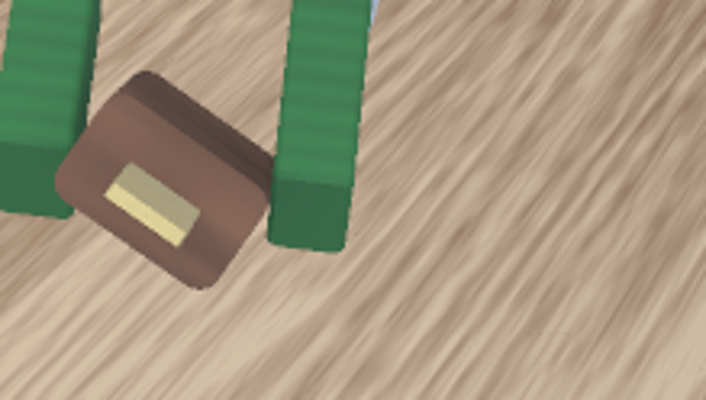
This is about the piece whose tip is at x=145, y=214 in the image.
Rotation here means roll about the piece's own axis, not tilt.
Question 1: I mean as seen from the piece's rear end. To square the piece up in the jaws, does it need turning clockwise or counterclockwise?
Clockwise

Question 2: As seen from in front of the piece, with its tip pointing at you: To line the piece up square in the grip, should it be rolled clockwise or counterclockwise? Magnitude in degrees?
28 degrees counterclockwise
